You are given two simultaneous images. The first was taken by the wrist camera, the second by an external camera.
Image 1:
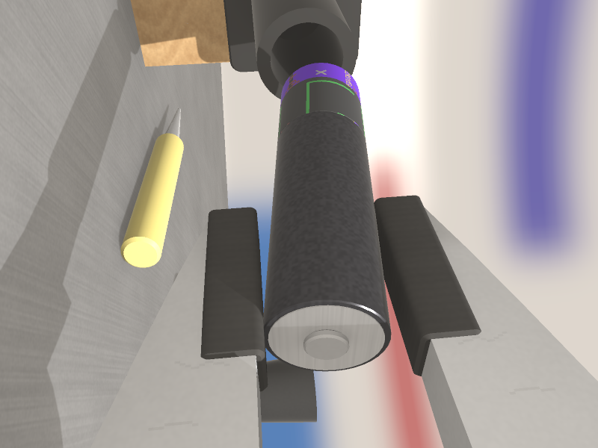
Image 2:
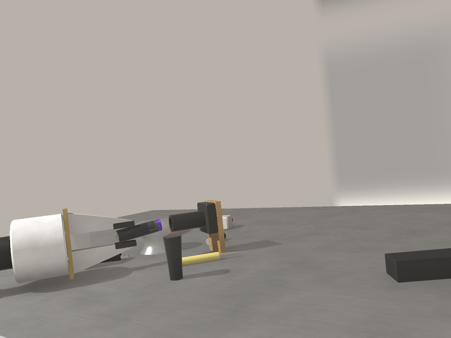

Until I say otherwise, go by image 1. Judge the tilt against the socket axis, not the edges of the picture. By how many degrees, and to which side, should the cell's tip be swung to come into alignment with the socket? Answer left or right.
7.6 degrees, left
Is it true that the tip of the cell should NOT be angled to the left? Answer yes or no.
no
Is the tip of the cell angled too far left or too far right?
Too far right
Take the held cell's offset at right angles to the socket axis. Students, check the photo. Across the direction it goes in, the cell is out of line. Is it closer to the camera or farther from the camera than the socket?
Farther
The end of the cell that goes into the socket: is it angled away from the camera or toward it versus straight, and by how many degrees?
Toward the camera, 2.3°
